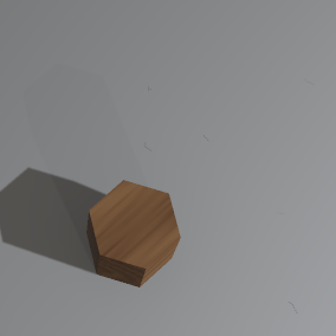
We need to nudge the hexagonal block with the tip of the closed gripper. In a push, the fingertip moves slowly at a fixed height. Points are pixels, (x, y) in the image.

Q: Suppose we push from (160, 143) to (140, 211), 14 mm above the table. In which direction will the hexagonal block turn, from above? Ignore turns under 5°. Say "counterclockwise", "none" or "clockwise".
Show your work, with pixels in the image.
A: In the image, it goes mostly down.
The center of mass is at (131, 235).
The push's line passes through the center of mass.
Pushing down, through the center of mass, slides it with almost no turn.
Answer: none
